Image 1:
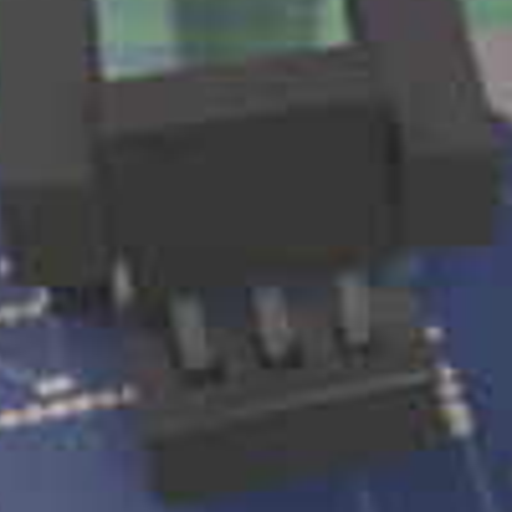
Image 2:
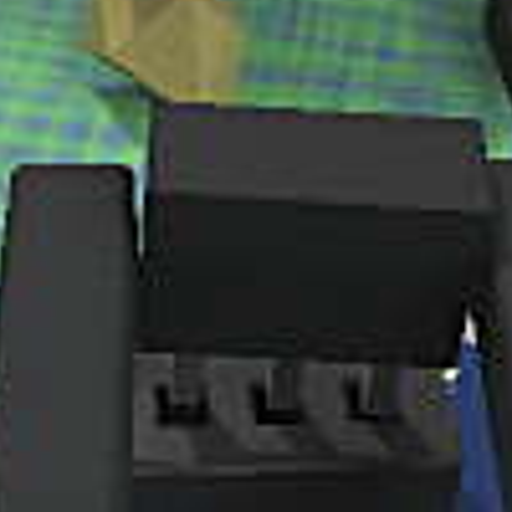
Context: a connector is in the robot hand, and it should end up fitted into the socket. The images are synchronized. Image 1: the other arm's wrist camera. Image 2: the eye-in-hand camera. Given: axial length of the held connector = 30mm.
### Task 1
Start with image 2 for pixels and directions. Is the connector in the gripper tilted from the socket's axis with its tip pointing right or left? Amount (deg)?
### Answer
Left, 2°
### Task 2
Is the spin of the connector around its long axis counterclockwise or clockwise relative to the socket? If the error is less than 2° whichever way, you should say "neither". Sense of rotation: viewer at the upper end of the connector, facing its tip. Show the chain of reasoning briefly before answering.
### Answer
Across its tip, its midline runs from [169, 391] to [389, 404]
Matched to the socket, that would run from [169, 399] to [388, 396]
So it's rolled about 5° clockwise
Answer: Clockwise
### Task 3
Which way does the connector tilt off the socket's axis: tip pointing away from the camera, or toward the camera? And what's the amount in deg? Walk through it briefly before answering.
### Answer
Tip at [279, 397]
30 mm back along its center line: [319, 155]
If it were straight, that would be at [308, 115]
The difference has a component of 35.2 px toward the camera
At about 8.67 px/mm, that's 35.2 / 8.67 = 4.1 mm
Its upper end leans asin(4.1 / 30) = 8° that way, so its tip points away from the camera
Answer: Away, 8°
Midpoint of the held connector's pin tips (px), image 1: [277, 349]
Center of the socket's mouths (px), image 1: [280, 352]
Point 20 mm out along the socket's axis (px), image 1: [260, 203]
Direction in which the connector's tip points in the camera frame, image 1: [0.08, 0.75, 0.66]
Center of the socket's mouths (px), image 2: [277, 402]
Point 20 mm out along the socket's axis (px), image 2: [295, 220]
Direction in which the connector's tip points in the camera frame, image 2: [-0.06, 0.79, 0.61]
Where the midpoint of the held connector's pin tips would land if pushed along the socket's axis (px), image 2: [279, 402]
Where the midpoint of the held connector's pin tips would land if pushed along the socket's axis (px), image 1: [278, 352]
